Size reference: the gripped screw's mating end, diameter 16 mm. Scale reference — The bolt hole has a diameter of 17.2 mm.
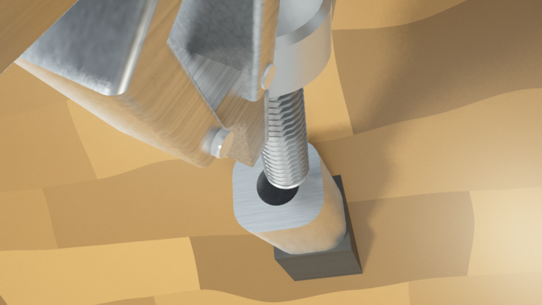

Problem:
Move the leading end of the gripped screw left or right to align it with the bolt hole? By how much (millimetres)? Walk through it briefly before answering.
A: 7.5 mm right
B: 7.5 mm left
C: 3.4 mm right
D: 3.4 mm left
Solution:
Leading end at [287, 170], bolt hole at [277, 183]
Gap along the axis ≈ 12.9 mm
Pushed straight in, it lands at [296, 181]
Its miss has a component of 19.1 px right
Scale that way ≈ 2.55 px/mm
Offset = 19.1 / 2.55 = 7.5 mm
Answer: B
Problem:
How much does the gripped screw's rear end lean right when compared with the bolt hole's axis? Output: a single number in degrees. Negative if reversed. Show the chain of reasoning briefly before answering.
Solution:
Leading end at [287, 170]
30 mm back along its center line: [278, 117]
If it were straight, that would be at [258, 135]
The difference has a component of 19.2 px right
At about 3.32 px/mm, that's 19.2 / 3.32 = 5.8 mm
Its rear end leans asin(5.8 / 30) = 11° that way, so its leading end points left
Answer: 11
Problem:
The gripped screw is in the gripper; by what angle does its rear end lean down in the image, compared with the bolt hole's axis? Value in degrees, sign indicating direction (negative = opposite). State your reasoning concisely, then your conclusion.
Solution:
Leading end at [287, 170]
30 mm back along its center line: [278, 117]
If it were straight, that would be at [258, 135]
The difference has a component of 16.9 px up in the image
At about 3.11 px/mm, that's 16.9 / 3.11 = 5.4 mm
Its rear end leans asin(5.4 / 30) = 10° that way, so its leading end points down in the image
Answer: -10
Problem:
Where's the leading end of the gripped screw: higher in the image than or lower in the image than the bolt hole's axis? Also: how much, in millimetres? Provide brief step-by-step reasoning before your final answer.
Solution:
Leading end at [287, 170], bolt hole at [277, 183]
Gap along the axis ≈ 12.9 mm
Pushed straight in, it lands at [296, 181]
Its miss has a component of 0.5 px up in the image
Scale that way ≈ 2.51 px/mm
Offset = 0.5 / 2.51 = 0.2 mm
Answer: Higher, 0.2 mm
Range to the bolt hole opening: 16.2 cm
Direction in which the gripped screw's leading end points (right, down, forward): [0.12, 0.54, 0.83]
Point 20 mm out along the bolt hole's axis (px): [260, 166]
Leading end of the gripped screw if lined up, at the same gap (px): [266, 172]
